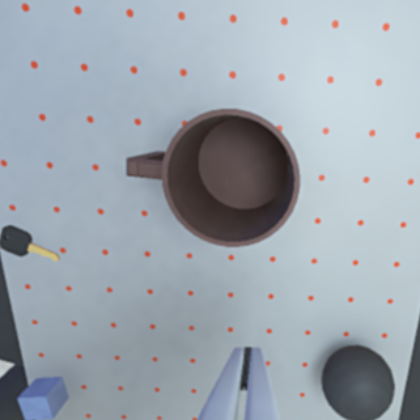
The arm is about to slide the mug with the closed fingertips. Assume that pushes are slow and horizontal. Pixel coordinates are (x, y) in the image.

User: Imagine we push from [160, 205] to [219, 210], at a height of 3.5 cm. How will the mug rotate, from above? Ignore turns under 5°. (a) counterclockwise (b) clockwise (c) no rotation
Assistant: a
